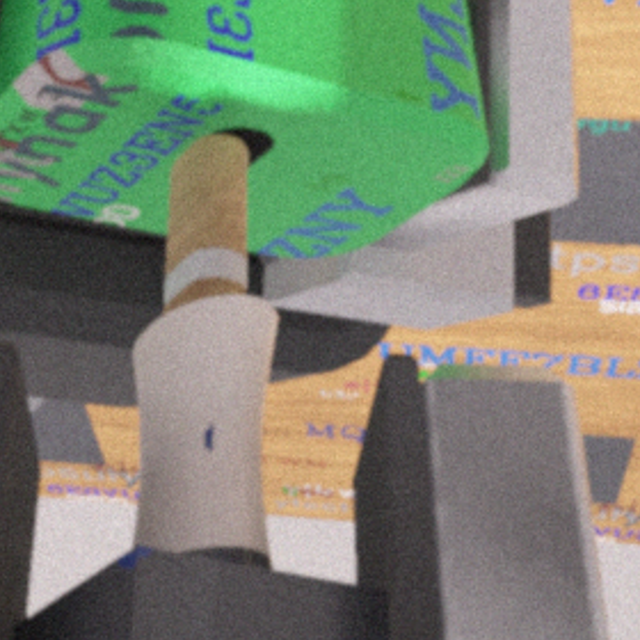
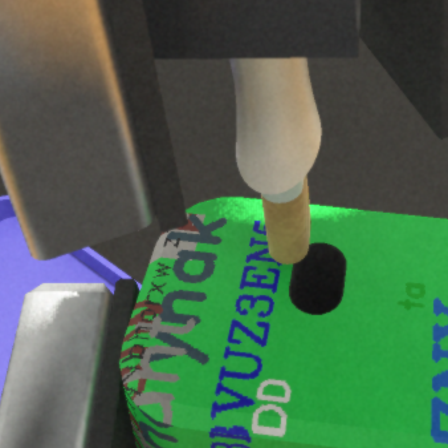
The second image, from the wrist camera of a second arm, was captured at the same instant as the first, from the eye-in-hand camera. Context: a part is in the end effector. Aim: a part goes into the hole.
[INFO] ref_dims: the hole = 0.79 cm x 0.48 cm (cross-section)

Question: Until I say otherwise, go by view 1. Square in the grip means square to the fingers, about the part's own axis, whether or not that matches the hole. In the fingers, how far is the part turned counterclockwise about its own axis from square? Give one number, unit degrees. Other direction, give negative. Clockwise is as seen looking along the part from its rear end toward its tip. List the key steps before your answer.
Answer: Across its tip, its midline runs from (183, 151) to (234, 165)
Square in the fingers, that would run from (180, 157) to (237, 159)
So it's rolled about 26° clockwise
Final answer: -26
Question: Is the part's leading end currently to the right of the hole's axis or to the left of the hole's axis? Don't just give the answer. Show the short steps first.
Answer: Tip at (209, 158), hole at (226, 153)
Gap along the axis ≈ 2.2 mm
Pushed straight in, it lands at (208, 129)
Its miss has a component of 17.9 px left
Scale that way ≈ 14.21 px/mm
Offset = 17.9 / 14.21 = 1.3 mm
Final answer: Left
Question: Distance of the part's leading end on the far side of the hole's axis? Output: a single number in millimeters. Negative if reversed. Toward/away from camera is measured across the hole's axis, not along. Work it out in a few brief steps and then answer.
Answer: View 1: tip at (209, 158), hole at (226, 153)
View 2: tip at (290, 236), hole at (318, 277)
Let g be the gap along the axis, d the offset away from view 1's camera, and s the offset to the right in view 1
s ≈ -1.3 mm
In view 1 it looks 0.3 mm out along the axis: 0.89 g + 0.45 d = 0.3
In view 2 it looks 3.7 mm out along the axis: 0.6 g - 0.72 d + 0.35 s = 3.7
Solving: g = 2.3 mm, d = -3.9 mm
Final answer: -3.9
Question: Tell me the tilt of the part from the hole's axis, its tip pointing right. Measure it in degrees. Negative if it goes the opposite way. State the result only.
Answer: 3
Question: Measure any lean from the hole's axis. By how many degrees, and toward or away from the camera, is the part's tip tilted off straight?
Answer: 4 degrees, away from the camera.
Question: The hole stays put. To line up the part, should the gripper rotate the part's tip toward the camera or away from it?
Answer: Rotate the tip 4° toward the camera.
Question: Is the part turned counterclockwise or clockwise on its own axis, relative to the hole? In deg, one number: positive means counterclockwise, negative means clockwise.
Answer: 3
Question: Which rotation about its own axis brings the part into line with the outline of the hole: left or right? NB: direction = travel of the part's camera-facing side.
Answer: Right
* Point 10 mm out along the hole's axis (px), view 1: (232, 288)
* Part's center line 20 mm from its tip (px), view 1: (200, 454)
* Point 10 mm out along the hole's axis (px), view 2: (320, 206)
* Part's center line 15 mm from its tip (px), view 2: (276, 119)
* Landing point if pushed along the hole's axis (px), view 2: (290, 251)
